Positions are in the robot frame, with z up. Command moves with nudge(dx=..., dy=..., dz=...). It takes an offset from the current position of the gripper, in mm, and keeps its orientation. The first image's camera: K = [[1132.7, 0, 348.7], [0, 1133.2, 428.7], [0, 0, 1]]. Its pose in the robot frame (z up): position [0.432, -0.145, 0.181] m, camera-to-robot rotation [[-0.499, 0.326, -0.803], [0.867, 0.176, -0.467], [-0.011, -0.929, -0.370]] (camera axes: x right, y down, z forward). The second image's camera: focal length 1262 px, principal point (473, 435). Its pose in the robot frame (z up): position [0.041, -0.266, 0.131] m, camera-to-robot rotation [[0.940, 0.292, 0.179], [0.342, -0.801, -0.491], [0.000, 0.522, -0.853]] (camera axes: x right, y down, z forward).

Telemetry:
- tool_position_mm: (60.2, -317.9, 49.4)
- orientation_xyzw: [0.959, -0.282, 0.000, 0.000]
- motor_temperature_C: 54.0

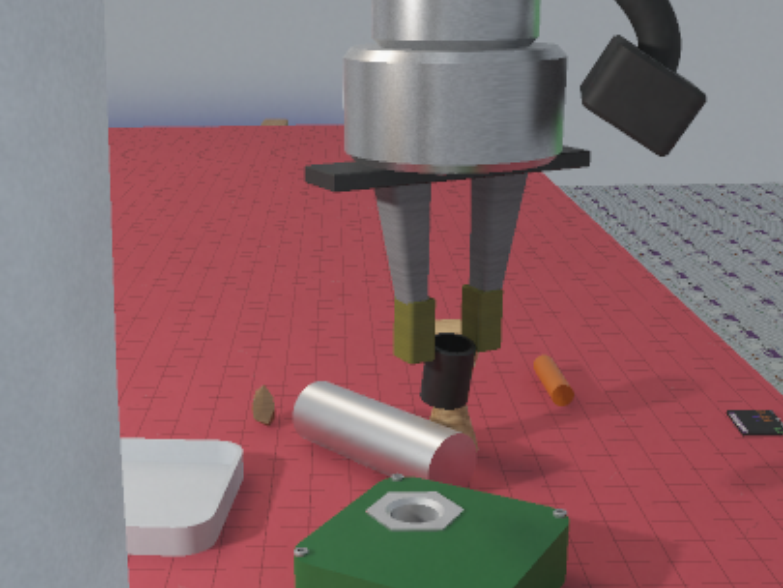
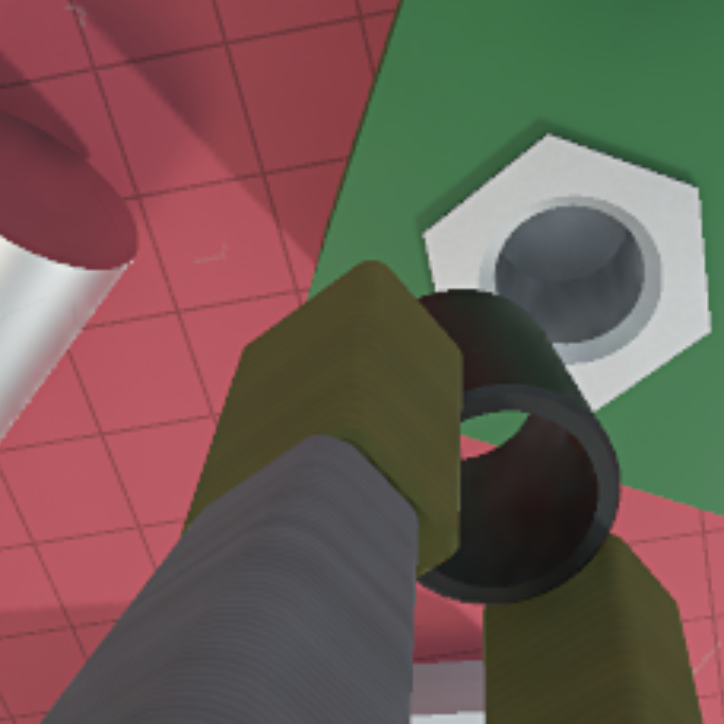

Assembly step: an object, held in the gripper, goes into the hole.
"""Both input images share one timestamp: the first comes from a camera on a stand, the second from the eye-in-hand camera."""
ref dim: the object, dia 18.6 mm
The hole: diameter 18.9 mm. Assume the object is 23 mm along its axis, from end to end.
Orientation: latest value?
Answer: [0.959, -0.282, 0.000, 0.000]
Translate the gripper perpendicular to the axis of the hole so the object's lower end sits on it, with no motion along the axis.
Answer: nudge(dx=15.7, dy=-4.0, dz=0.0)
